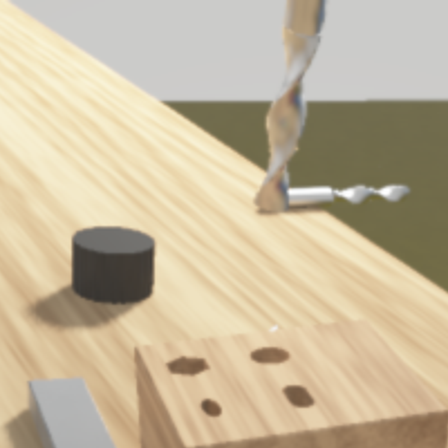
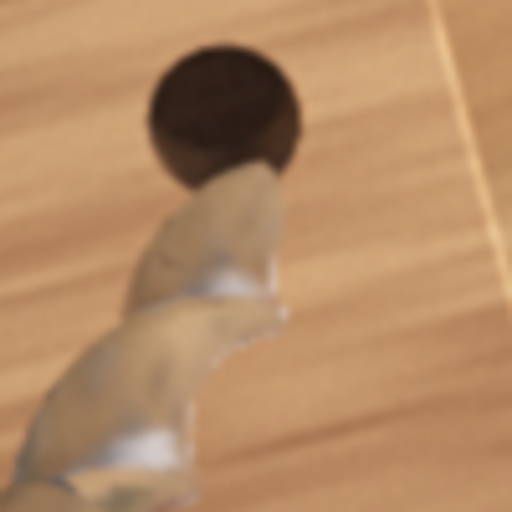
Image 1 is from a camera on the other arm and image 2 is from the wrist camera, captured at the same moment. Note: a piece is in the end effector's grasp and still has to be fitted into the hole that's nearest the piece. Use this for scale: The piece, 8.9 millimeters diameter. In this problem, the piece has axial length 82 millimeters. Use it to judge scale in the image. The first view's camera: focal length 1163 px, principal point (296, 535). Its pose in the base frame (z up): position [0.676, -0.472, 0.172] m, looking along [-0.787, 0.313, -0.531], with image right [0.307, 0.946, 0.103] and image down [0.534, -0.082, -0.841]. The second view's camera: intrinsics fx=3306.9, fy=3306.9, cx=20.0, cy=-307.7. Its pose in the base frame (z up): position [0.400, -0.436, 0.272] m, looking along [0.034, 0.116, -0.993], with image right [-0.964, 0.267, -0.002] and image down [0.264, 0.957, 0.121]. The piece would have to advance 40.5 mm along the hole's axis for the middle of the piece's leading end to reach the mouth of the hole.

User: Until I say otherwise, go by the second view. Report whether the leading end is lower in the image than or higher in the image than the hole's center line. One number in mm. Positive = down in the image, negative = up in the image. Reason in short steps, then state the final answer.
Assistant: Leading end at (248, 233), hole at (224, 121)
Gap along the axis ≈ 40.5 mm
Pushed straight in, it lands at (224, 121)
Its miss has a component of 0.0 px up in the image
Scale that way ≈ 14.25 px/mm
Offset = 0.0 / 14.25 = 0.0 mm
So: 0.0

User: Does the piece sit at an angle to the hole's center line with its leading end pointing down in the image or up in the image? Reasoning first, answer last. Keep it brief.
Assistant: Leading end at (248, 233)
30 mm back along its center line: (126, 438)
If it were straight, that would be at (274, 353)
The difference has a component of 92.0 px down in the image
At about 20.35 px/mm, that's 92.0 / 20.35 = 4.5 mm
Its tail end leans asin(4.5 / 30) = 9° that way, so its leading end points up in the image
So: Up

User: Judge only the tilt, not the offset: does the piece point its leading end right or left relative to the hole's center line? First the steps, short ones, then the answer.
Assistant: Leading end at (248, 233)
30 mm back along its center line: (126, 438)
If it were straight, that would be at (274, 353)
The difference has a component of 147.0 px left
At about 20.52 px/mm, that's 147.0 / 20.52 = 7.2 mm
Its tail end leans asin(7.2 / 30) = 14° that way, so its leading end points right
So: Right
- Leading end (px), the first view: (270, 206)
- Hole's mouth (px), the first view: (270, 355)
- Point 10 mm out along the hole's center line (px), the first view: (270, 320)
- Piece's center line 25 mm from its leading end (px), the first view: (287, 113)
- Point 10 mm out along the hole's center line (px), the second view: (229, 145)
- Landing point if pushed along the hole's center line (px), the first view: (270, 355)

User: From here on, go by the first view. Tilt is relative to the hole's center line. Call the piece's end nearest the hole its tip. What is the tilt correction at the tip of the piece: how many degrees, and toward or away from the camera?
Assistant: 14° toward the camera

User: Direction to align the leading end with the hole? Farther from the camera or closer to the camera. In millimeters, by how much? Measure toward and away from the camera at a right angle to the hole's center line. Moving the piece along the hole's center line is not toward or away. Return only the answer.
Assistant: 0.0 mm
